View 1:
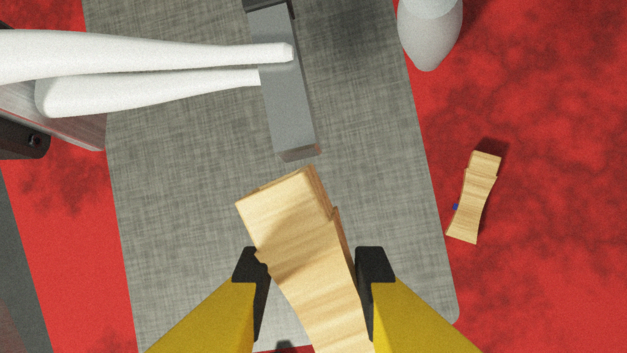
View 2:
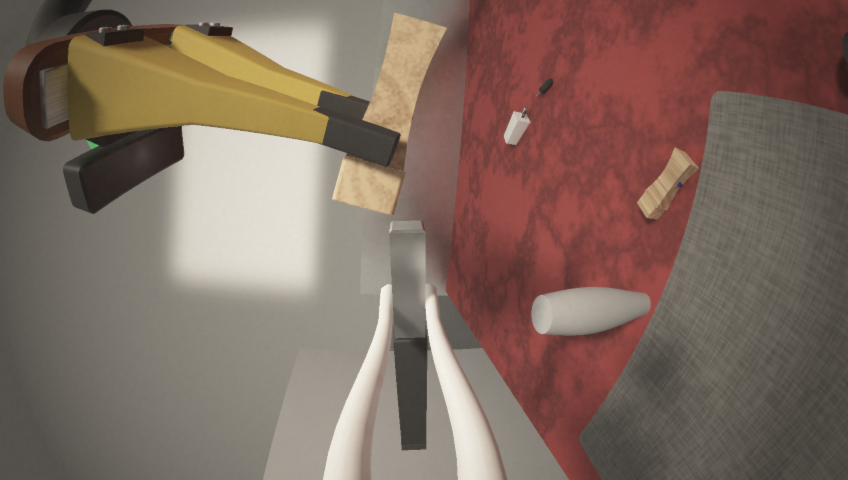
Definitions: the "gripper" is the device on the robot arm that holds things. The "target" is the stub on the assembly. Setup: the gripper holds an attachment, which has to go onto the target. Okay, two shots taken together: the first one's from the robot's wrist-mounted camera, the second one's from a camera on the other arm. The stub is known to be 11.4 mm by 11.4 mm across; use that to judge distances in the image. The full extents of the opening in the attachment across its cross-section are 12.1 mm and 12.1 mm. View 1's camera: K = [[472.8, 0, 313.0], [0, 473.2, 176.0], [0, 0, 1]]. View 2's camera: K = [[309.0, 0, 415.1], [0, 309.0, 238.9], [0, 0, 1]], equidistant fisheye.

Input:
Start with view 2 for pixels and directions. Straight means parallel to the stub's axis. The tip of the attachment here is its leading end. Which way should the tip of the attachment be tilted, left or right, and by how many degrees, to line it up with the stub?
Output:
Right, 18 degrees
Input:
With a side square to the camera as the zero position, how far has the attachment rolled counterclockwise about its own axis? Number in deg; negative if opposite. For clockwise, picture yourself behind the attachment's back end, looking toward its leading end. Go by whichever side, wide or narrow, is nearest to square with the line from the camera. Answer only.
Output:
-1
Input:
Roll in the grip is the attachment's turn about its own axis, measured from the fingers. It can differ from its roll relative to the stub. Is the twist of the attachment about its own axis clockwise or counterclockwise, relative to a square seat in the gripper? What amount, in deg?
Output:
counterclockwise, 7°
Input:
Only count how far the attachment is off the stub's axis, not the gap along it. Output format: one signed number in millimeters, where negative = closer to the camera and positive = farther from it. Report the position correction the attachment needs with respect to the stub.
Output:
4.6
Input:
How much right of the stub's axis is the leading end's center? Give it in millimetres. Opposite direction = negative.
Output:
-13.4
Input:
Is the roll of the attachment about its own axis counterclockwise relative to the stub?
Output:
yes
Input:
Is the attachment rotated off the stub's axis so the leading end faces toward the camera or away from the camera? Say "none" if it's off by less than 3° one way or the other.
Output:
toward
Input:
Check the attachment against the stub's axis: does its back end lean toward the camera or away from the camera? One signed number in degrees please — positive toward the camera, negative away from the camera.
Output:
-11
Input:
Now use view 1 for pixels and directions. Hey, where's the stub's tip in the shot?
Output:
(299, 155)
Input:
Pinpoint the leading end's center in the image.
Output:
(275, 181)
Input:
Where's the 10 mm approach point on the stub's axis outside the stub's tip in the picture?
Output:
(307, 191)
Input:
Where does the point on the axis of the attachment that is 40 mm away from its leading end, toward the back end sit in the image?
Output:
(344, 326)
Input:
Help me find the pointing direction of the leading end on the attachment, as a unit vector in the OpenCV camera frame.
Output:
[-0.42, -0.90, -0.08]
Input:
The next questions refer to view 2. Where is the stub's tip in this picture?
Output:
(407, 225)
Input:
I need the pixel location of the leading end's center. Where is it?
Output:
(363, 206)
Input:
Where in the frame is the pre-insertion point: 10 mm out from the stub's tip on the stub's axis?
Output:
(406, 195)
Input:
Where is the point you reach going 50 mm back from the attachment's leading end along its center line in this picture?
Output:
(408, 57)
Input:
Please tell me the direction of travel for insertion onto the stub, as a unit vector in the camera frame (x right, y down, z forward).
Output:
[0.01, 0.94, 0.34]
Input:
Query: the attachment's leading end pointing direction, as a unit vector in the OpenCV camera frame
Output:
[-0.27, 0.95, 0.13]
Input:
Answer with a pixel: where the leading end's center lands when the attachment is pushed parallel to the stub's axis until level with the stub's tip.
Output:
(365, 231)
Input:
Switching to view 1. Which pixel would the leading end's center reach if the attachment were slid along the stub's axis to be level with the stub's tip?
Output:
(269, 149)
